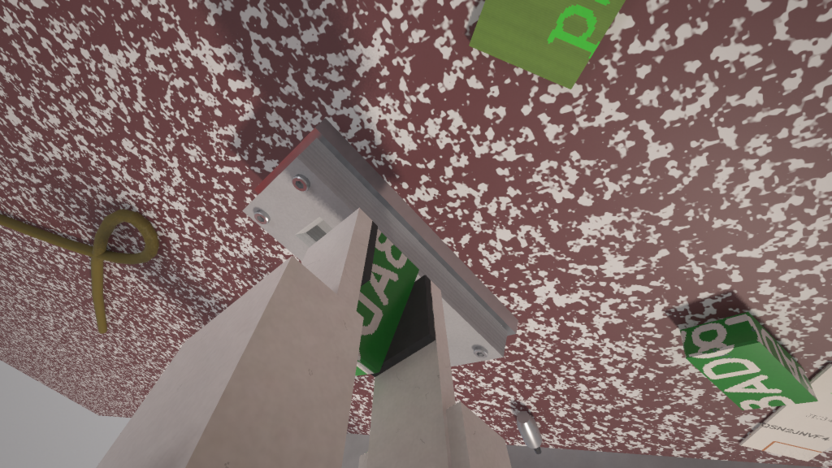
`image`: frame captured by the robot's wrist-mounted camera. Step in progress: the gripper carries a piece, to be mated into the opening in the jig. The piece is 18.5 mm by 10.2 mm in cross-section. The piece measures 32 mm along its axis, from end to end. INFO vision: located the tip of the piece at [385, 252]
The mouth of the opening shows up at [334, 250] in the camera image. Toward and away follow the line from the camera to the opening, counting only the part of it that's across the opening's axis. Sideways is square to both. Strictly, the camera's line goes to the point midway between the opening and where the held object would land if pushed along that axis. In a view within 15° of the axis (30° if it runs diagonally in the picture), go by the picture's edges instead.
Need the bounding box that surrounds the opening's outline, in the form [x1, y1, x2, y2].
[302, 223, 366, 275]
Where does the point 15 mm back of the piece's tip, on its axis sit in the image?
[365, 294]
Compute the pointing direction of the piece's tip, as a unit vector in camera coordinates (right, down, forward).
[0.29, -0.68, 0.67]
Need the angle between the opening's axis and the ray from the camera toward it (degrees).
54 degrees
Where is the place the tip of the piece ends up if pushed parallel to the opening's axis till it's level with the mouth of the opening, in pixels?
[391, 241]
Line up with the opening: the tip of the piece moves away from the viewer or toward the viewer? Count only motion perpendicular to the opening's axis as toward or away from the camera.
Away
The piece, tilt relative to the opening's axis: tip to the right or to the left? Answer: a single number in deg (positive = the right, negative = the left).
-1
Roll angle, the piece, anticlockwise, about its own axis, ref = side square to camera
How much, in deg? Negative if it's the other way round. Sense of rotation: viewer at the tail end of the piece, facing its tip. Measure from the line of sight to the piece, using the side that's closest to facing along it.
-28
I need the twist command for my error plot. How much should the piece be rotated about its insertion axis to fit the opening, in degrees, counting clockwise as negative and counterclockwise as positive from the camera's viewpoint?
3°
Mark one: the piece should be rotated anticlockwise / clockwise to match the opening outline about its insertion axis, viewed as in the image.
anticlockwise
